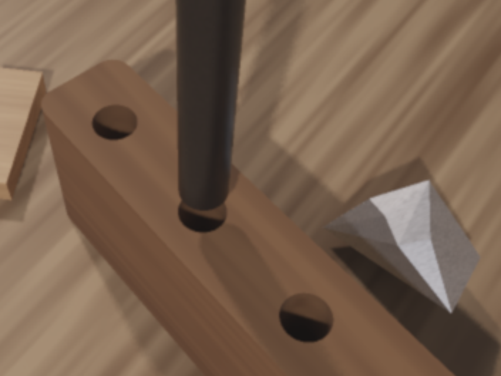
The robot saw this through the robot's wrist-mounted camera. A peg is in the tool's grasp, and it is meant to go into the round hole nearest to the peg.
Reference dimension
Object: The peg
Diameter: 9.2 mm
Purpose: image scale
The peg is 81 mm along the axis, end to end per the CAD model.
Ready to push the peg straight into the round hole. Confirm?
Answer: Yes. It's lined up and straight, so push it straight in.
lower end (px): (203, 189)
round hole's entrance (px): (202, 211)
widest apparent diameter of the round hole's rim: 50 px
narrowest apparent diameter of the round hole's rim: 41 px
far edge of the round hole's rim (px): (203, 191)
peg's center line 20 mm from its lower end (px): (206, 116)
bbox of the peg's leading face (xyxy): [178, 168, 229, 210]
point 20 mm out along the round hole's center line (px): (205, 145)
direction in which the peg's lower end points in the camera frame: [0.01, 0.53, 0.85]
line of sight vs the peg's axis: 34°
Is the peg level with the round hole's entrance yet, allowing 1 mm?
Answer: no
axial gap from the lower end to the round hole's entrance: 7 mm
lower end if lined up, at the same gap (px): (203, 188)
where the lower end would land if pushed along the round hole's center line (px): (202, 211)
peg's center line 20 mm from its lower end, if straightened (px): (207, 116)
